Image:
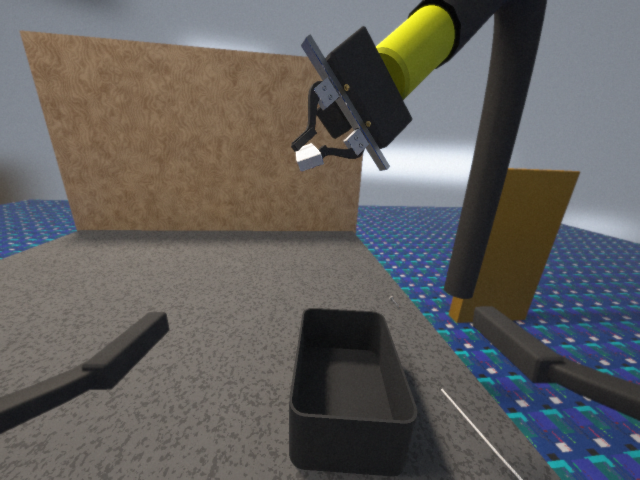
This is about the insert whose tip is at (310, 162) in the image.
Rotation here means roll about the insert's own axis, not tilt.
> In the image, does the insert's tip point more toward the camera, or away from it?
Toward
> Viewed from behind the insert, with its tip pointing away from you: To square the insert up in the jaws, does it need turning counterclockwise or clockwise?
Clockwise
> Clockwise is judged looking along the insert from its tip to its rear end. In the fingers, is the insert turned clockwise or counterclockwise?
Clockwise
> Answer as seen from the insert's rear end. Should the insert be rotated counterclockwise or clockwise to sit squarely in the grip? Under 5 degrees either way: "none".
Clockwise
